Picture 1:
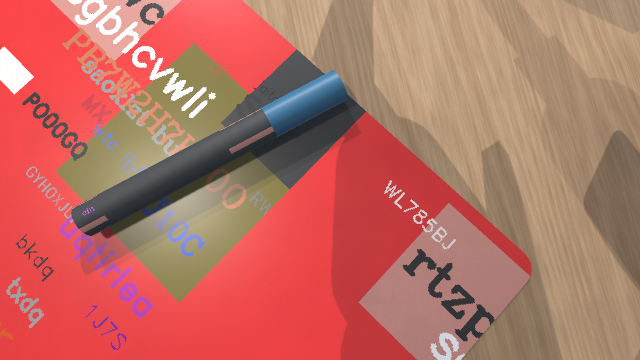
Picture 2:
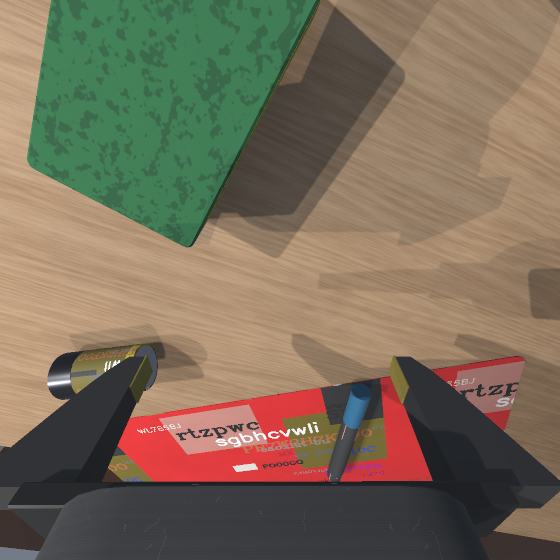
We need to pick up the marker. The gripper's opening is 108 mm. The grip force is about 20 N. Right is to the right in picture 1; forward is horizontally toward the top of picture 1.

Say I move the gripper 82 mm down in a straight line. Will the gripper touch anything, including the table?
Yes.
